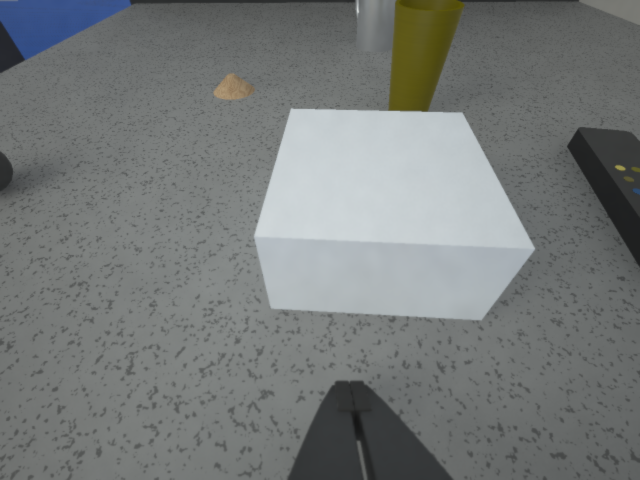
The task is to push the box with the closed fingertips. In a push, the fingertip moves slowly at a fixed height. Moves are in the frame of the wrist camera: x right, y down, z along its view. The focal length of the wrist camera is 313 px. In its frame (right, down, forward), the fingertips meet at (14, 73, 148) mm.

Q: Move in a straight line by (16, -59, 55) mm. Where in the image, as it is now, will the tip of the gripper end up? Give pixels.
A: (365, 261)

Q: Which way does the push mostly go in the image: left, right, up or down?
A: up

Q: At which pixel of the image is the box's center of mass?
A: (375, 202)

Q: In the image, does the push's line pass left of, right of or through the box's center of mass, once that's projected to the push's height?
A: Through it

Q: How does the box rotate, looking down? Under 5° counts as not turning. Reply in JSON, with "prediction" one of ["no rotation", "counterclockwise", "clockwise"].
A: {"prediction": "no rotation"}

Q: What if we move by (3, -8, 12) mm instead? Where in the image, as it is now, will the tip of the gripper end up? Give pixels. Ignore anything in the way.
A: (353, 365)

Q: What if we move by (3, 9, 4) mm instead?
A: (354, 409)

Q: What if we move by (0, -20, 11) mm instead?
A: (347, 344)
